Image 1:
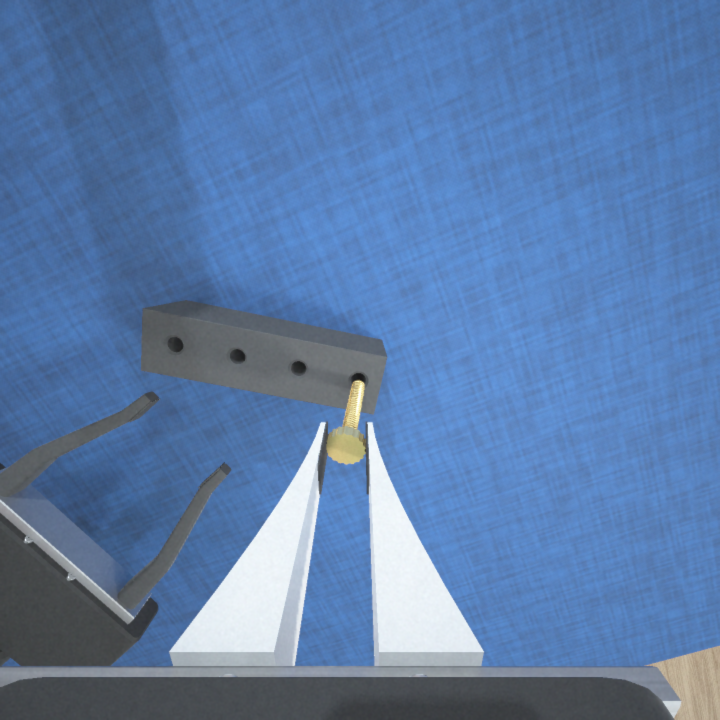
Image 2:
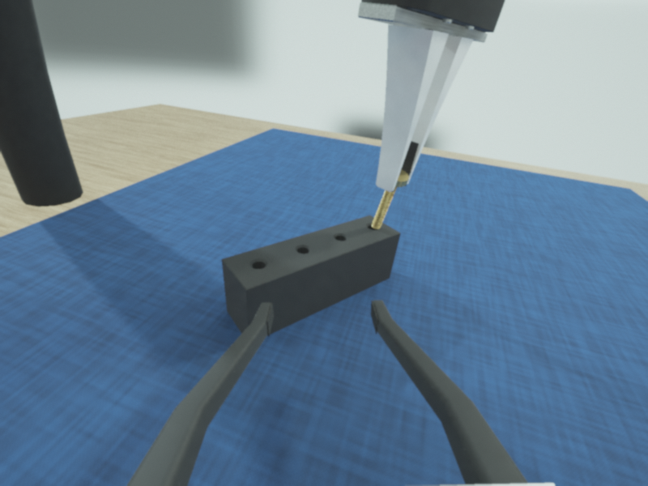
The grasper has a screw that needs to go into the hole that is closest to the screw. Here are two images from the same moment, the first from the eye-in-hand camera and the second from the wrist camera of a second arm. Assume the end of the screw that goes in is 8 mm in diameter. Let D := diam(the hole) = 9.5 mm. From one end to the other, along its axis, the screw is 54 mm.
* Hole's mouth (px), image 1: [358, 380]
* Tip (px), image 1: [358, 385]
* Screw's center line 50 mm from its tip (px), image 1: [346, 442]
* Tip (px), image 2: [375, 226]
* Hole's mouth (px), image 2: [372, 226]
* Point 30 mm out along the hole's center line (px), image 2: [379, 194]
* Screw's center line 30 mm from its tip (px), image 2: [386, 199]
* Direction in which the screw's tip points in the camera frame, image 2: [-0.18, 0.69, 0.71]
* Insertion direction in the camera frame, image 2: [-0.08, 0.84, 0.53]
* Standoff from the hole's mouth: 1 mm
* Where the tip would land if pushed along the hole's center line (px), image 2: [375, 227]
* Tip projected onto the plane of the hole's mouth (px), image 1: [358, 385]
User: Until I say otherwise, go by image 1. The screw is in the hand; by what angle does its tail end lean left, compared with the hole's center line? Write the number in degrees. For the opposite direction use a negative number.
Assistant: +6.1
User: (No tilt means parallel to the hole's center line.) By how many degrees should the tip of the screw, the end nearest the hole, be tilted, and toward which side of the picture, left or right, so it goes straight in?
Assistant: 6.1° to the left
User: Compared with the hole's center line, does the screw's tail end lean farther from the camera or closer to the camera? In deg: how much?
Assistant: Farther, 13.2 degrees
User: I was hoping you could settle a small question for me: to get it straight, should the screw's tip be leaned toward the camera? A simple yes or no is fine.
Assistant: No
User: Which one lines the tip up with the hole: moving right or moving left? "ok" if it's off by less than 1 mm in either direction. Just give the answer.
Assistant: ok
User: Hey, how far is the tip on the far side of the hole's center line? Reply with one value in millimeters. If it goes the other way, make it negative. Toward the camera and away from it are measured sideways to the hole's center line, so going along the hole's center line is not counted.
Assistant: +3
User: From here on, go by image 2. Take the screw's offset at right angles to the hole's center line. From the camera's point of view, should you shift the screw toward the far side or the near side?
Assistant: The far side
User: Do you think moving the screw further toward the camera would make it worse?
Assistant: Yes
